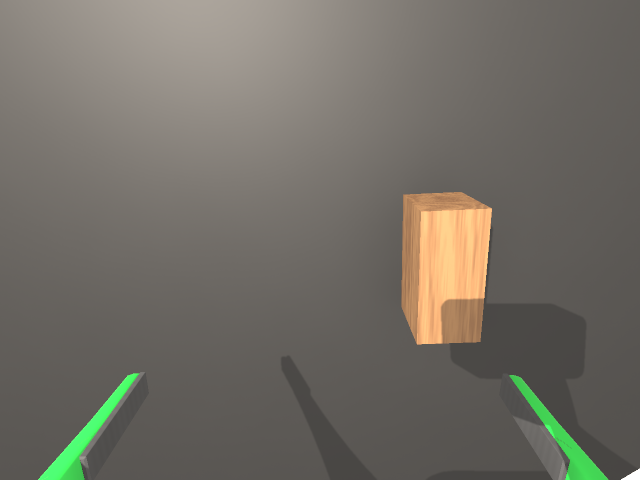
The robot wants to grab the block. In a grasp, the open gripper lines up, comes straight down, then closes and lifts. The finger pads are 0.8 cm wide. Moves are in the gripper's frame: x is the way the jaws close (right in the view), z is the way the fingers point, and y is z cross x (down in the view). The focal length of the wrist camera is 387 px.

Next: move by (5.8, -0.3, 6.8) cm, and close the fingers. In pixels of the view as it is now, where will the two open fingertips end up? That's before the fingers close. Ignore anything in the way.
(337, 280) and (564, 280)

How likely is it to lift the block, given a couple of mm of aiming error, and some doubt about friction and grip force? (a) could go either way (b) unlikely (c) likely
c
